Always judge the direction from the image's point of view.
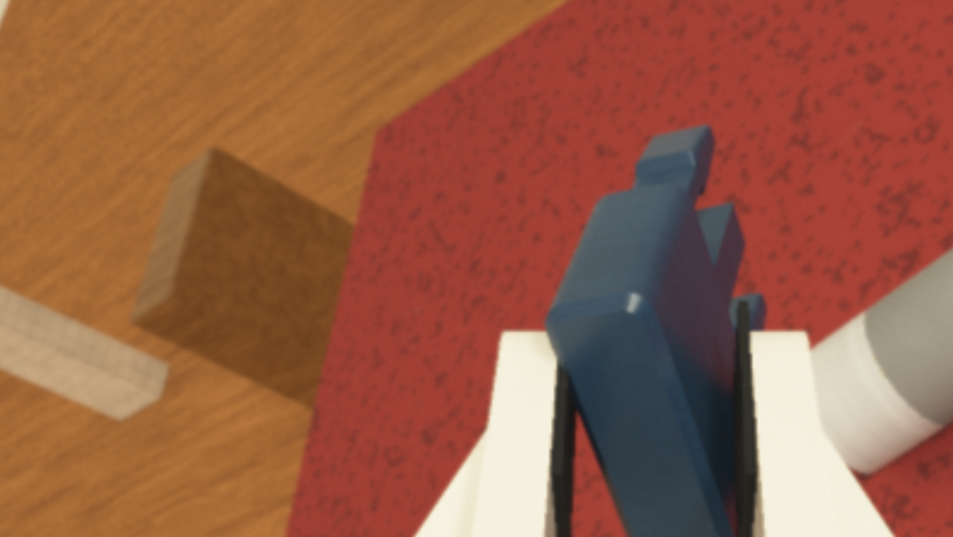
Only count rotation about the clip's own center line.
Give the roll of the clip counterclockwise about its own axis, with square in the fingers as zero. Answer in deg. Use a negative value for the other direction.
17
